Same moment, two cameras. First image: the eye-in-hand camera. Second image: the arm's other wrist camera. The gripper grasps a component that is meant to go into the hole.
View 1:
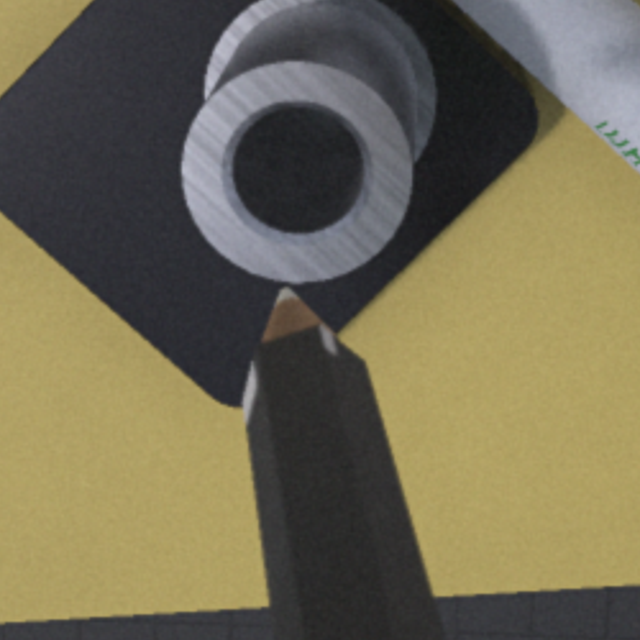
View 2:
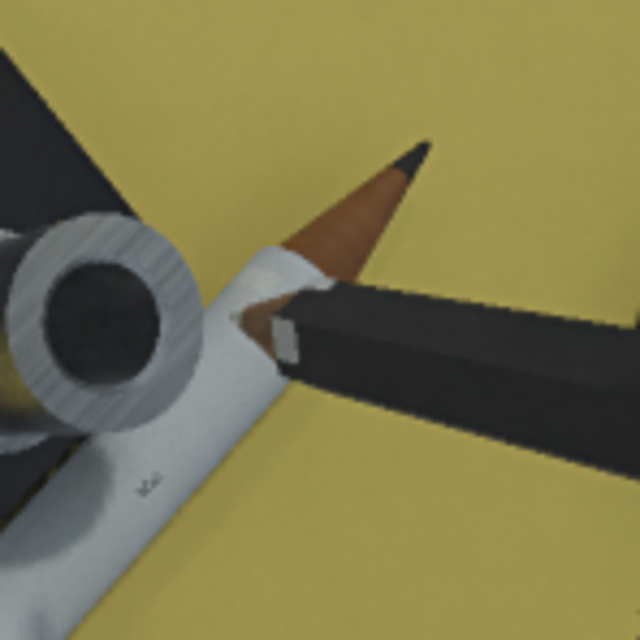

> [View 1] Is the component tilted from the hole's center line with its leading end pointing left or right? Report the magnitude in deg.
Left, 11°
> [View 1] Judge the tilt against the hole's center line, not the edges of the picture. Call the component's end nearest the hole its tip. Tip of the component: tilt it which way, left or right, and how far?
11° to the right
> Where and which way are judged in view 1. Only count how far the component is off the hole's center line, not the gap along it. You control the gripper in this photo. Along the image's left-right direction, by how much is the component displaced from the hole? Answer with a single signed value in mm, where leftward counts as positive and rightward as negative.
-1.9 mm
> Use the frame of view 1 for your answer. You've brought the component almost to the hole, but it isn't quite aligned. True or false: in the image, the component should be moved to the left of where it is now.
True
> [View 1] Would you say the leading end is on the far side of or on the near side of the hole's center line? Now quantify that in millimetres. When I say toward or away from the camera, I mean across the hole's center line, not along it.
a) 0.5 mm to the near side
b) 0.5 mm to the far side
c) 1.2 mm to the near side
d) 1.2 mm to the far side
d
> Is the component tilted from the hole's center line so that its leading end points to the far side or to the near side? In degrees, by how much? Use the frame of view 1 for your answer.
Near side, 1°
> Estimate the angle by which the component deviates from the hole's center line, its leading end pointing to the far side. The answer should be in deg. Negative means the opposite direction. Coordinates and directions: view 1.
-1
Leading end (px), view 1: (285, 293)
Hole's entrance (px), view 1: (297, 173)
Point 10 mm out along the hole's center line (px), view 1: (287, 205)
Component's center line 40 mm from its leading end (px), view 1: (346, 582)
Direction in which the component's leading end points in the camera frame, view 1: [-0.20, -0.29, 0.94]
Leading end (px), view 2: (234, 315)
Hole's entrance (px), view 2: (107, 323)
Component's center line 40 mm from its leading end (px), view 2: (512, 378)
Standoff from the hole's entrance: 27.5 mm
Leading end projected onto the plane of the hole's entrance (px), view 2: (91, 336)
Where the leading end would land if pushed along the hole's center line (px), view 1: (313, 190)
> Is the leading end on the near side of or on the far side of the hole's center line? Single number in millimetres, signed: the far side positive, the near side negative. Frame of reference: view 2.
-1.9
